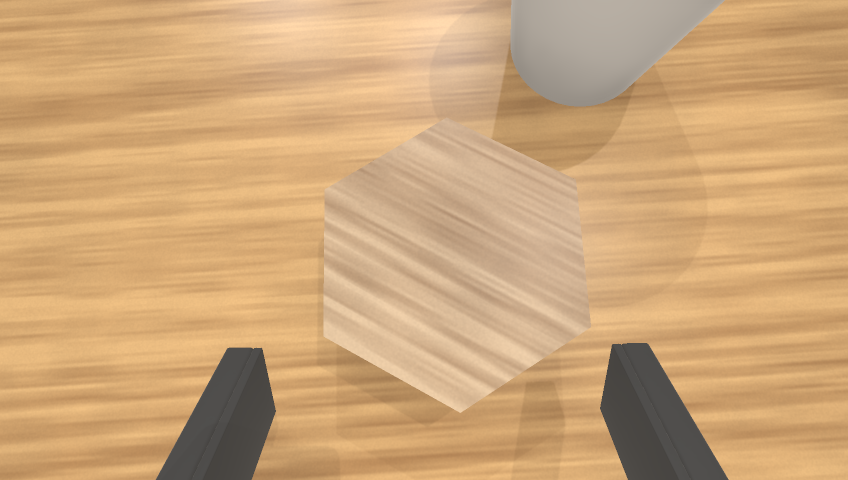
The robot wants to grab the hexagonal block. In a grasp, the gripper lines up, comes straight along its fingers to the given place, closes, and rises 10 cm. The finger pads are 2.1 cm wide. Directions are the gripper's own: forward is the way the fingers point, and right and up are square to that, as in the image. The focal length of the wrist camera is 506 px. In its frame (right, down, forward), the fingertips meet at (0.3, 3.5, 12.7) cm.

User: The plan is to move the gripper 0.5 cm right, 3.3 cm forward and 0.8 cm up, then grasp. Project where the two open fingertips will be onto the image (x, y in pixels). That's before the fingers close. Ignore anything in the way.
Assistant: (311, 283) and (590, 280)

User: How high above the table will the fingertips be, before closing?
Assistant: 2.5 cm

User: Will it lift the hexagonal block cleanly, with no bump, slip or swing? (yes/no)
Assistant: yes
